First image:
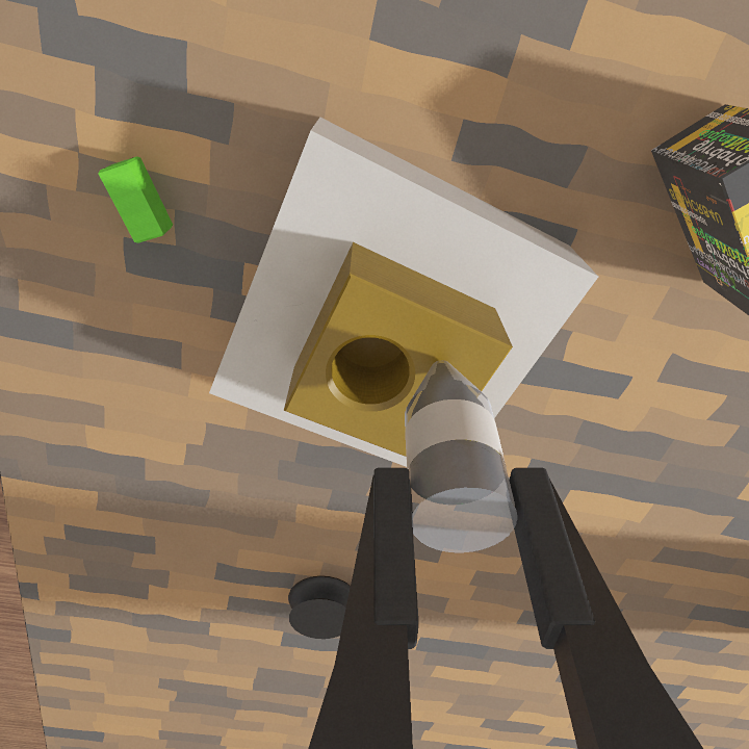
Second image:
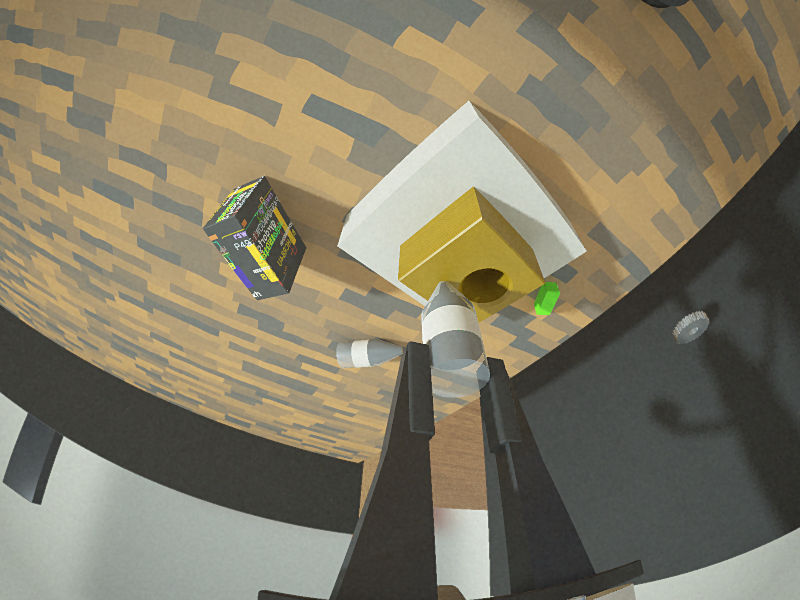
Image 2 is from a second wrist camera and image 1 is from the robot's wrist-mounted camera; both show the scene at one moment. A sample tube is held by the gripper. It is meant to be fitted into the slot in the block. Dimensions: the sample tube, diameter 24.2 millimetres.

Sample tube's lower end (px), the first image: (441, 367)
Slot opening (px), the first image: (370, 375)
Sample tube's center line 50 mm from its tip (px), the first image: (459, 498)
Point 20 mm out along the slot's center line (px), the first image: (370, 412)
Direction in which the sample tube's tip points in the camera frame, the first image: [0.01, -0.63, 0.78]
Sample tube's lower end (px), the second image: (443, 285)
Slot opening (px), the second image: (485, 289)
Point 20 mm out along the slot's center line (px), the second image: (491, 319)
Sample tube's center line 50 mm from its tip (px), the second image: (456, 365)
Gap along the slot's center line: 2 mm
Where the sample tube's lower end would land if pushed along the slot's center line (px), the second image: (443, 283)
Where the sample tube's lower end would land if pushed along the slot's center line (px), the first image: (440, 365)
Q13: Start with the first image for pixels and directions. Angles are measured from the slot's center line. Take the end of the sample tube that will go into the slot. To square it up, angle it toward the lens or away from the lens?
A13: Away from the lens
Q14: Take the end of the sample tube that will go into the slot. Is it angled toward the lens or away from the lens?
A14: Toward the lens
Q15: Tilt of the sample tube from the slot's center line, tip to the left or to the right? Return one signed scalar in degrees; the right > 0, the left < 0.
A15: 1
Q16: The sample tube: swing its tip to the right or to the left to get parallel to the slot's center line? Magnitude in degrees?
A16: Left, 1°
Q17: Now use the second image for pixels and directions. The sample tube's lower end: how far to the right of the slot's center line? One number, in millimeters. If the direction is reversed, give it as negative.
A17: -21
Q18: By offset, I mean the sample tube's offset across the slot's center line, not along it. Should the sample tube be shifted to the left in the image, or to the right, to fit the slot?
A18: It should be shifted to the right.
